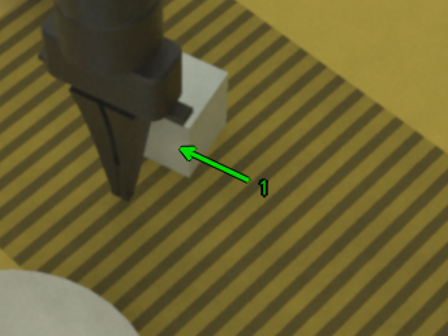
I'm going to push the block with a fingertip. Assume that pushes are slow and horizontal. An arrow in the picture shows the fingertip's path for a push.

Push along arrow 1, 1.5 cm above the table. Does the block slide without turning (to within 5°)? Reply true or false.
false

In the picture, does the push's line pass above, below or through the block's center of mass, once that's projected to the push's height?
Below it

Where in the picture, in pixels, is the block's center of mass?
(182, 113)

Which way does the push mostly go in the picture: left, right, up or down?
left

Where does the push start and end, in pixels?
From (247, 179) to (182, 149)
